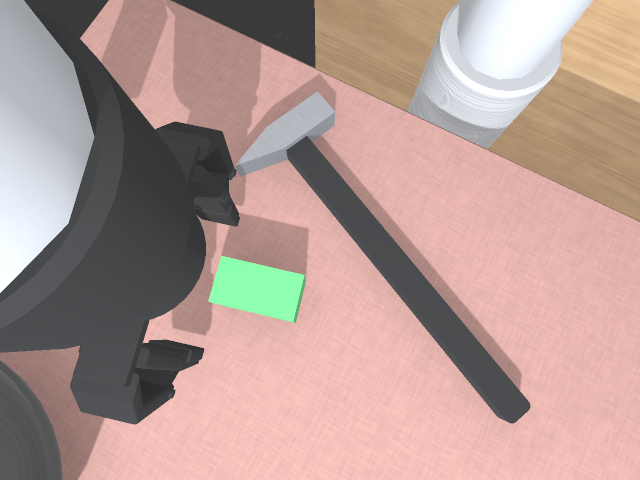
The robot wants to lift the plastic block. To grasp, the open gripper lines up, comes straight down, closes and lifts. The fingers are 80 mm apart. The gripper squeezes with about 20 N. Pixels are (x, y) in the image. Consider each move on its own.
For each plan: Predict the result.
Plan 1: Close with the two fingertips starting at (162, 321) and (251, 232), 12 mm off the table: It slips out as the fingers close.
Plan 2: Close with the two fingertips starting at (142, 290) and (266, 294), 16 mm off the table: A finger hits the plastic block on the way in.
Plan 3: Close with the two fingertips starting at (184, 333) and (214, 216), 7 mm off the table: The fingers miss it, and close on air.
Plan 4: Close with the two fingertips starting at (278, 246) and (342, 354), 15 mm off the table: It slips out as the fingers close.
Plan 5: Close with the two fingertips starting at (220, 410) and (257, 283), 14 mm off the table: A finger hits the plastic block on the way in.
